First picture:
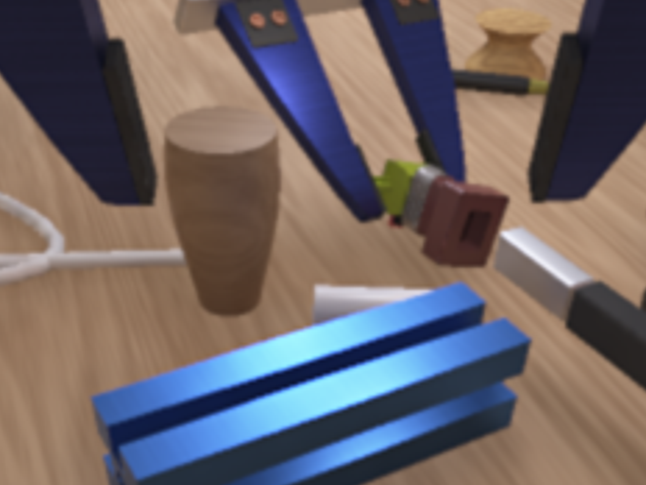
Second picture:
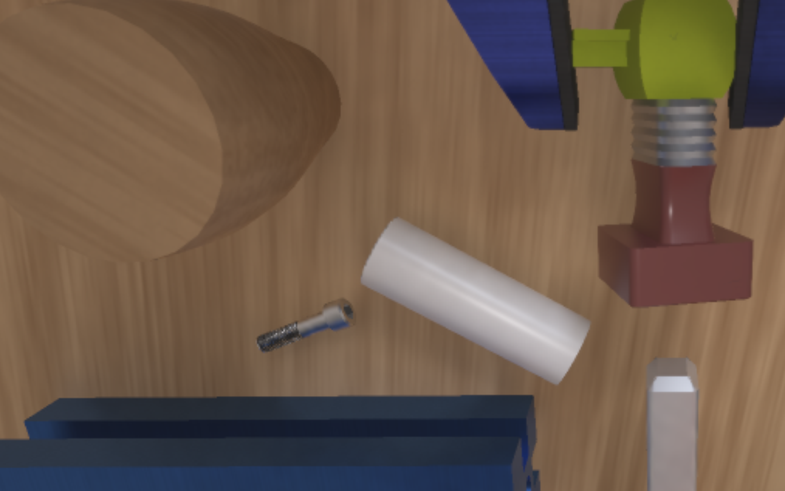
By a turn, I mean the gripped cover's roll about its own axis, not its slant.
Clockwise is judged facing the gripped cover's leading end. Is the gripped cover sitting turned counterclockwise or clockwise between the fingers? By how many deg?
17° clockwise
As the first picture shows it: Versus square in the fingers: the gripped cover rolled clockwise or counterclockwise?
clockwise
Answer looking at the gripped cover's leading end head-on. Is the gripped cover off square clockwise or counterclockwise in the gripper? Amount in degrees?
17° clockwise
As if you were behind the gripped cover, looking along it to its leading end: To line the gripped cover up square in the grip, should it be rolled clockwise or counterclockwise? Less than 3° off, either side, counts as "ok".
clockwise
